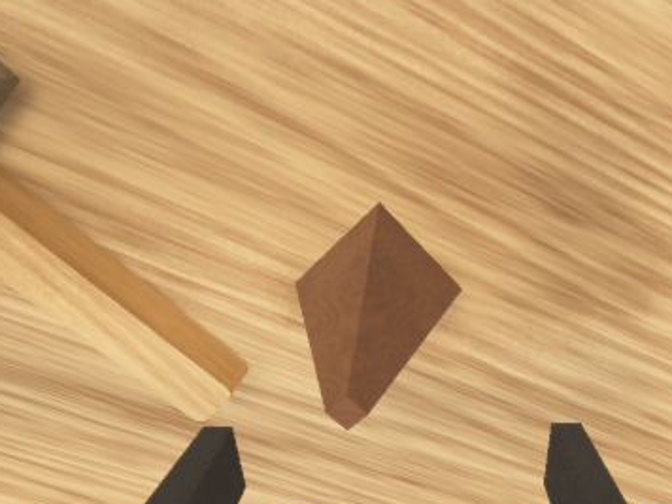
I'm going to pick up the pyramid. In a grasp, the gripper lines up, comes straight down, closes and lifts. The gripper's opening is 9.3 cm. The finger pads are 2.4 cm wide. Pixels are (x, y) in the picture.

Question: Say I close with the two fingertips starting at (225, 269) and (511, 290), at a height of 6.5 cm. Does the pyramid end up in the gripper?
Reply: No.
